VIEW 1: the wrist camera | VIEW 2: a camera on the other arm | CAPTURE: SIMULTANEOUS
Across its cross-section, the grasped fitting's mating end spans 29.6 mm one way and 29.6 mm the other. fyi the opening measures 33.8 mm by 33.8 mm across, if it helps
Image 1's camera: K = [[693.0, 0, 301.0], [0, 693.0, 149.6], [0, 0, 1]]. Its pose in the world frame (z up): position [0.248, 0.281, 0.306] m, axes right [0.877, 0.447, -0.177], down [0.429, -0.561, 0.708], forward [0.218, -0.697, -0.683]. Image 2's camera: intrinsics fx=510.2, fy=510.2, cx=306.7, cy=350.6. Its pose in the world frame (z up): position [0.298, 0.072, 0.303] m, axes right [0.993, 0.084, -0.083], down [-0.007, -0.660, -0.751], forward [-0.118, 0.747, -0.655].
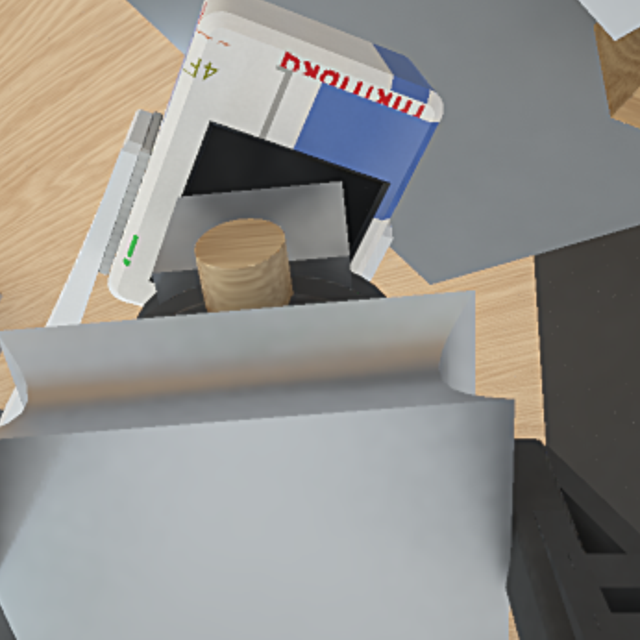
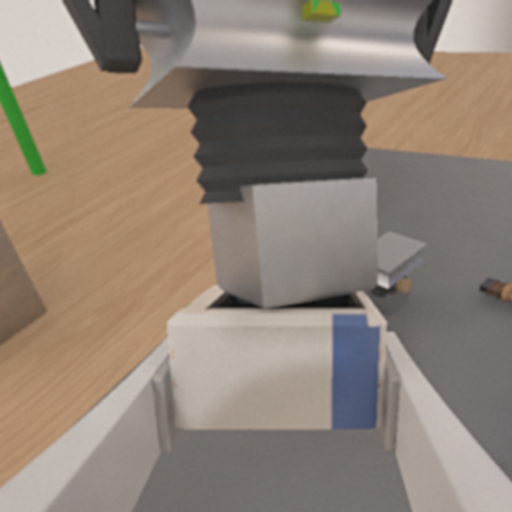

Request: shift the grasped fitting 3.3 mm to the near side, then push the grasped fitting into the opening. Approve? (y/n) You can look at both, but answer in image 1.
No. Swing the grasped fitting's back end 5 degrees right, pivoting on its tip. Twist it 29 degrees clockwise, as seen from its back end. Then make that move, and push it straight in.
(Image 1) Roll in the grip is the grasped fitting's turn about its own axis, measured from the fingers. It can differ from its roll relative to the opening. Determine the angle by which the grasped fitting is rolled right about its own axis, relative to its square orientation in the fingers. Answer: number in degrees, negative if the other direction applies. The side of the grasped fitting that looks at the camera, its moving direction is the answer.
-6
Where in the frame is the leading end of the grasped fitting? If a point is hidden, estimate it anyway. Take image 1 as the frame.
(270, 254)
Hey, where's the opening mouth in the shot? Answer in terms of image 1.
(267, 233)
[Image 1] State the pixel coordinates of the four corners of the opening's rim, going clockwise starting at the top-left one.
(213, 127), (384, 185), (315, 325), (155, 278)
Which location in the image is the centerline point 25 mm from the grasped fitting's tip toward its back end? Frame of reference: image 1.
(263, 343)
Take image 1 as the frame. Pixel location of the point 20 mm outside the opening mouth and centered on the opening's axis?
(271, 294)
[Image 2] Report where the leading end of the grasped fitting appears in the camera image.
(294, 289)
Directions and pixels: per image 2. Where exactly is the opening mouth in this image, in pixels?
(288, 297)
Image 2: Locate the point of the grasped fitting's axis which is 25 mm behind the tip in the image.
(286, 183)
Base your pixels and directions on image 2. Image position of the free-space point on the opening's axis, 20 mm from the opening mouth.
(287, 215)
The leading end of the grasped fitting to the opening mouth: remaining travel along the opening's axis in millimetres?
2.3 mm
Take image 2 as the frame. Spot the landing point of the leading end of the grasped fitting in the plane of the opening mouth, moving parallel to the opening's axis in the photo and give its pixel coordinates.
(294, 298)
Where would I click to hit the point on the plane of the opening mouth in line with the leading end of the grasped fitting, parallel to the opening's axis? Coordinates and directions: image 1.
(269, 247)
